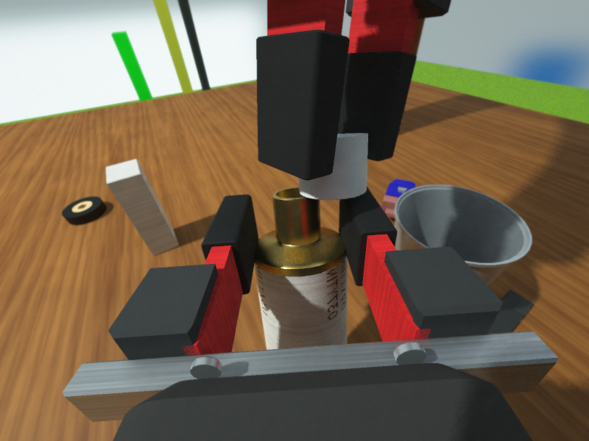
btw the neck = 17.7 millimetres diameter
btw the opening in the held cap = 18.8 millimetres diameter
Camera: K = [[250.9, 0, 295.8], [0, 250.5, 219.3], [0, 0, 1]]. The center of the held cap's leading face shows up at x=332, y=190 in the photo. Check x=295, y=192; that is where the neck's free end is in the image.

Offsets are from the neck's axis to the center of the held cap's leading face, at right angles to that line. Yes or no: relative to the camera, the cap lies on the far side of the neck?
No
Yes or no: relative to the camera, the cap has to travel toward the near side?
No
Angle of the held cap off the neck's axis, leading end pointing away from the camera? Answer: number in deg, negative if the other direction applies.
0
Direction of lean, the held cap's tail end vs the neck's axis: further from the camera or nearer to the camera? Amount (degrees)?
0°
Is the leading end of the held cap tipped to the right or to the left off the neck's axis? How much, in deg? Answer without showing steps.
0°
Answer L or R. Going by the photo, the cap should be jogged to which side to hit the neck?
L
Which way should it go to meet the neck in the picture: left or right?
Left
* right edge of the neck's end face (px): x=319, y=191
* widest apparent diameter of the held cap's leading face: 66 px
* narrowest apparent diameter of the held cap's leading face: 17 px
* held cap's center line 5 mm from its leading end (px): x=332, y=176
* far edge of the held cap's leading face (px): x=330, y=183
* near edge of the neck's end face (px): x=294, y=199
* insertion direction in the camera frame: [0.07, 0.93, 0.35]
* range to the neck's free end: 9.4 cm
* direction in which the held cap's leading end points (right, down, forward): [0.07, 0.93, 0.35]
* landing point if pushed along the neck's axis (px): x=332, y=194
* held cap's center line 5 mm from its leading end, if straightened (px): x=332, y=176
